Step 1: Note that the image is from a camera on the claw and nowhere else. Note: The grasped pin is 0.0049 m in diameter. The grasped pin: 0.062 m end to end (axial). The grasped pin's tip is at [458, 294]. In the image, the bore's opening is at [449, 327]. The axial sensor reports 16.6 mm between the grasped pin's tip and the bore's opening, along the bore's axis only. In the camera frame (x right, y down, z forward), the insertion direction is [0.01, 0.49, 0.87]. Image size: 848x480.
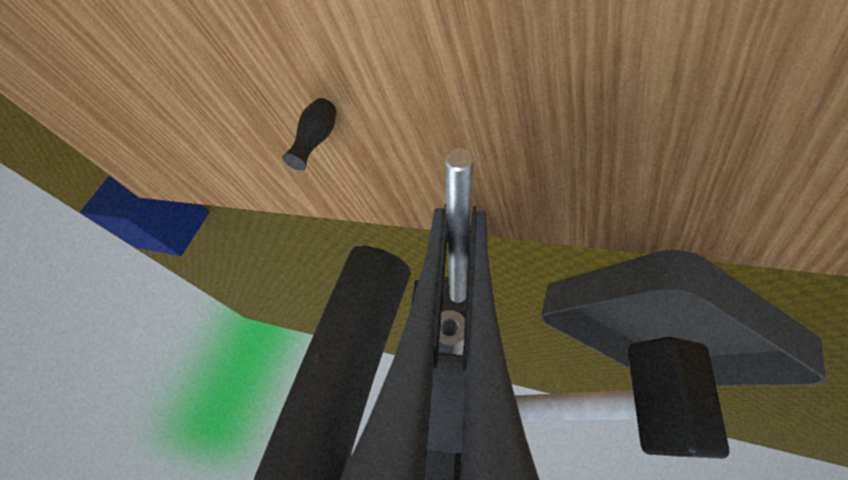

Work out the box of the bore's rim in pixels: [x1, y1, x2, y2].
[440, 319, 458, 335]
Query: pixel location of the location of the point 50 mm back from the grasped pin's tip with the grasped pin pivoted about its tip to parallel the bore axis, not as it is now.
[472, 195]
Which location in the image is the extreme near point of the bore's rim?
[448, 335]
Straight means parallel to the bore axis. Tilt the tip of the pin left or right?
Left
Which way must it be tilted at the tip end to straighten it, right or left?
left
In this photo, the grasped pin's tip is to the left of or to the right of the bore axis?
Right
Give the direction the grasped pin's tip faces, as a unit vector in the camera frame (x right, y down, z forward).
[0.06, 0.49, 0.87]
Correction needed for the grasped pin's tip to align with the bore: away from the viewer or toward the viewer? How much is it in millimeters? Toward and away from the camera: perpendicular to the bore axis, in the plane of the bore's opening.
Toward, 4.5 mm
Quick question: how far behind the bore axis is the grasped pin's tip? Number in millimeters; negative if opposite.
4.5
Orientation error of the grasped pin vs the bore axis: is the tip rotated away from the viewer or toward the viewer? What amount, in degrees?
Away, 1°
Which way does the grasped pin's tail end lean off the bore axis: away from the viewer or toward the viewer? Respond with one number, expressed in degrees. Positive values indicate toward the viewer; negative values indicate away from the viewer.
1
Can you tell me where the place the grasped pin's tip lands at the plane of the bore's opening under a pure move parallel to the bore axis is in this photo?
[455, 314]
